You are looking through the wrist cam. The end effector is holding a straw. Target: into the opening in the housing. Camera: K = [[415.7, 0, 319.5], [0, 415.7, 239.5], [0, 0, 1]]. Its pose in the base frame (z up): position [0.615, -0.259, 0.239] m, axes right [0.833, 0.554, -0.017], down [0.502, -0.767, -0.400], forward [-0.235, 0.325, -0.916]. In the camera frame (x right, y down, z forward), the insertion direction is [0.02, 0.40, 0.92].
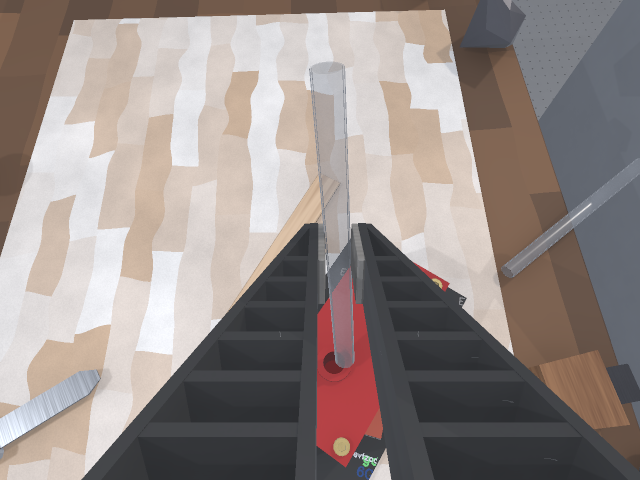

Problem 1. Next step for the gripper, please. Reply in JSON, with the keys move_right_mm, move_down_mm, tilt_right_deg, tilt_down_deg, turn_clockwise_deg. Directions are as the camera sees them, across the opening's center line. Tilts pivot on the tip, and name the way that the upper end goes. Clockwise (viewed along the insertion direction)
{"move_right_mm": -4.7, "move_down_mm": 1.1, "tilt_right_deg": 3, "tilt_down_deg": 24, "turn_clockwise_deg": 0}

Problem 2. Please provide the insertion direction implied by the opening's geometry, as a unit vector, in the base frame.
[0.00, 0.00, -1.00]

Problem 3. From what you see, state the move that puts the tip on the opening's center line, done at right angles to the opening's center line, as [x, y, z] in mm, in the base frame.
[-3.3, -3.5, 0.0]

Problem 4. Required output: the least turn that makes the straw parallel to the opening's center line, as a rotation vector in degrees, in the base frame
[18, 16, 0]

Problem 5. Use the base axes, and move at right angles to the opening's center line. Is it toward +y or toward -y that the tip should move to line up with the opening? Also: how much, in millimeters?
-y, 3.5 mm

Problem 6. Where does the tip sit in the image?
(344, 359)

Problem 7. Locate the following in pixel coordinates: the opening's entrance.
(334, 362)

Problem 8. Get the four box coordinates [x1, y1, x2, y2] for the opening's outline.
[323, 351, 344, 373]

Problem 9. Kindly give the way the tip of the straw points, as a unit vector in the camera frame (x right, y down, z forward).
[0.07, 0.74, 0.67]

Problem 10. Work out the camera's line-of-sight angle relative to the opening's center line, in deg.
7°

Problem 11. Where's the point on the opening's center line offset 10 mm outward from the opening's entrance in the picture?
(334, 359)

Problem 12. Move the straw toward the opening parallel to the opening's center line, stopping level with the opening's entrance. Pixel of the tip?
(344, 360)
